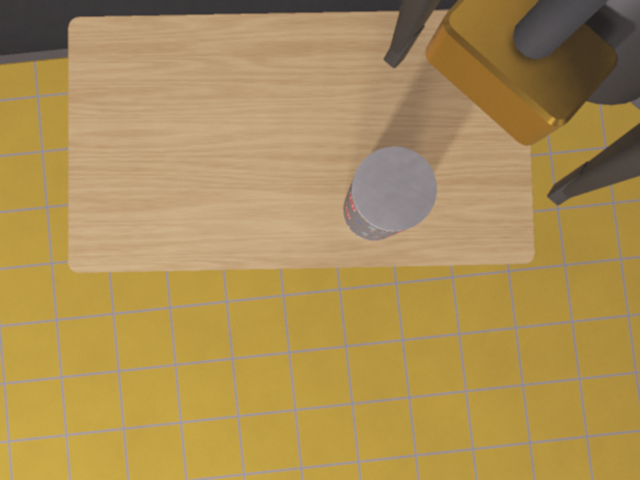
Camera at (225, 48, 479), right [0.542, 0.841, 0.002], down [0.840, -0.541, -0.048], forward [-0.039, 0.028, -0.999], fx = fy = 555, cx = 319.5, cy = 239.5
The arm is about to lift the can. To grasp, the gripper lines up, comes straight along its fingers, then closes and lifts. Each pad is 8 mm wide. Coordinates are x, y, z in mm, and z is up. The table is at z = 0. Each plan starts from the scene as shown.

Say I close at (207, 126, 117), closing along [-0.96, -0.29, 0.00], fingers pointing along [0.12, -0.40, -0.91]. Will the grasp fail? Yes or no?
No

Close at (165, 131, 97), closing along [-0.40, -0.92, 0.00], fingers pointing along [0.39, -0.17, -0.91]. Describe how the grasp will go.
The fingers miss it, and close on air.

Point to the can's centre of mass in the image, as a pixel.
(382, 201)

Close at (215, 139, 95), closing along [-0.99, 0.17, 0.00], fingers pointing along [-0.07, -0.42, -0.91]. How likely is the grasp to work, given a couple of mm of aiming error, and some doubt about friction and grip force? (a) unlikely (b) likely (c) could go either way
a
